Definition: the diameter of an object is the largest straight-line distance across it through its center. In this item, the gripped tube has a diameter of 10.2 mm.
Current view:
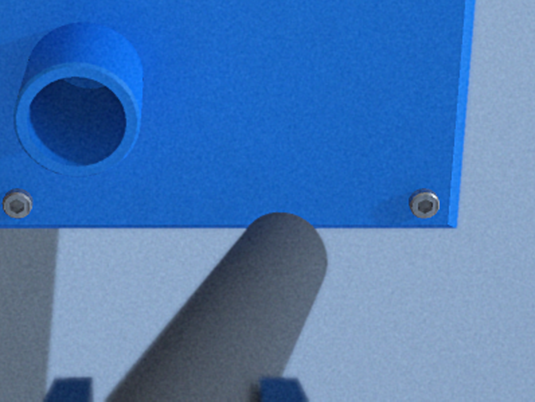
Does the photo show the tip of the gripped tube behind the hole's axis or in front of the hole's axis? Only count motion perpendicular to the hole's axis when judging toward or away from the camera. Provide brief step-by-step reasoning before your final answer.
Tip at (282, 258), hole at (76, 122)
Gap along the axis ≈ 12.0 mm
Pushed straight in, it lands at (273, 199)
Its miss has a component of 77.2 px away from the viewer
Scale that way ≈ 7.29 px/mm
Offset = 77.2 / 7.29 = 10.6 mm
So: behind

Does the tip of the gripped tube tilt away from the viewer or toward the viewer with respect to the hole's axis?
away

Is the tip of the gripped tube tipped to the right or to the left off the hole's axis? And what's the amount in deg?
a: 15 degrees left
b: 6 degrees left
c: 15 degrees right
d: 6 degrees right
c

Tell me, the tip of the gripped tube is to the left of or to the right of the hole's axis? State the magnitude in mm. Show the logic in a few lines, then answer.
Tip at (282, 258), hole at (76, 122)
Gap along the axis ≈ 12.0 mm
Pushed straight in, it lands at (273, 199)
Its miss has a component of 196.6 px to the right
Scale that way ≈ 8.17 px/mm
Offset = 196.6 / 8.17 = 24.1 mm
So: right, 24.1 mm

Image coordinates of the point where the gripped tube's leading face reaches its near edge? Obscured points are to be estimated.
(286, 212)

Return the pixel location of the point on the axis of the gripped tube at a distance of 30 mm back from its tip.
(227, 347)

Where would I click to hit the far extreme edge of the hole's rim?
(77, 166)

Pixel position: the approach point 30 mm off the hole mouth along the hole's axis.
(48, 276)
